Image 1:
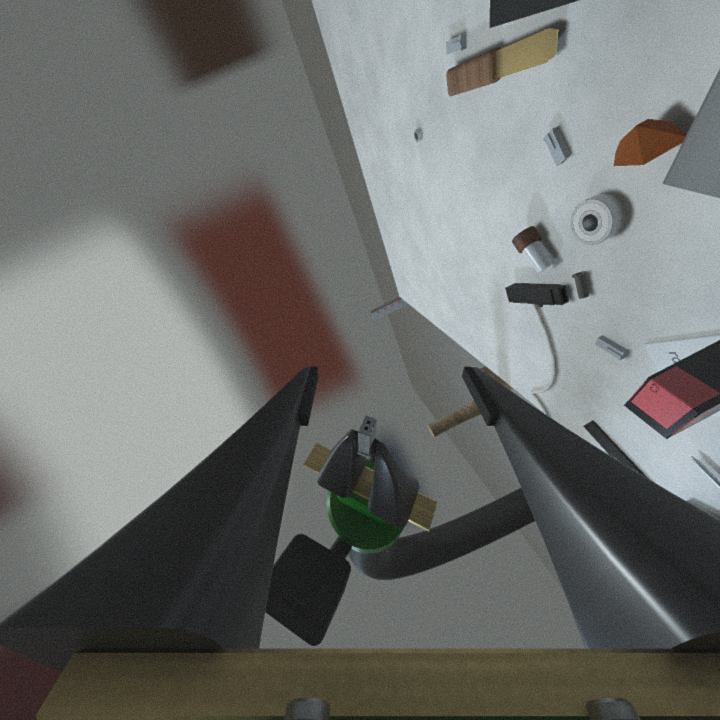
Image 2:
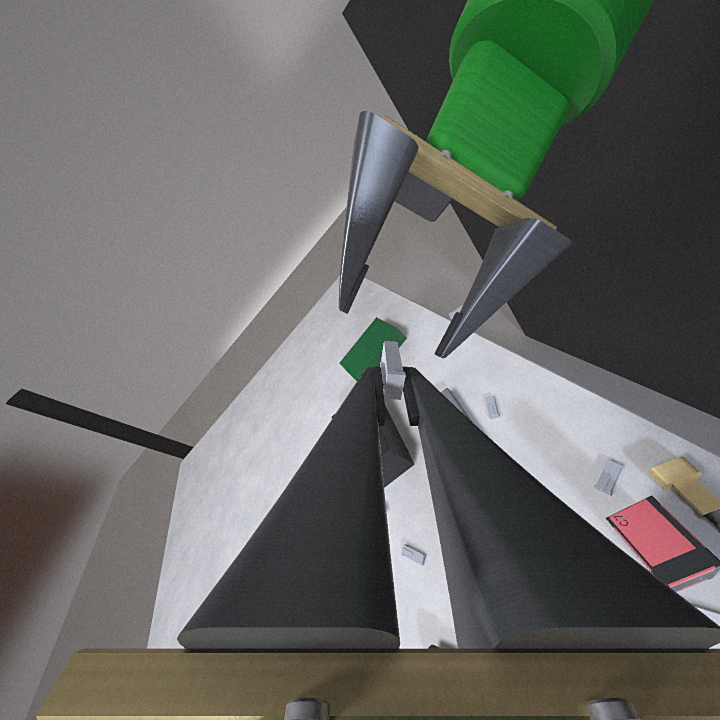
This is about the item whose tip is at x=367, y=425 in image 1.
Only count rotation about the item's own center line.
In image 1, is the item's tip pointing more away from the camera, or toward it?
toward
